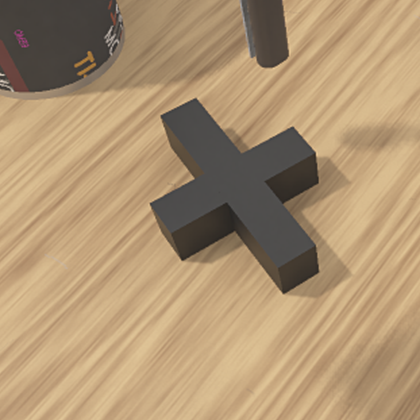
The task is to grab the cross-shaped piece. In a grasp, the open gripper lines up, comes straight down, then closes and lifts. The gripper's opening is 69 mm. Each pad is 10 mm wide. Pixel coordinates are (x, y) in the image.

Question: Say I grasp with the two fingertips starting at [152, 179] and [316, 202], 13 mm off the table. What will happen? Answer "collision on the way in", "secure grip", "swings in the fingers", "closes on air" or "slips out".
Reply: secure grip
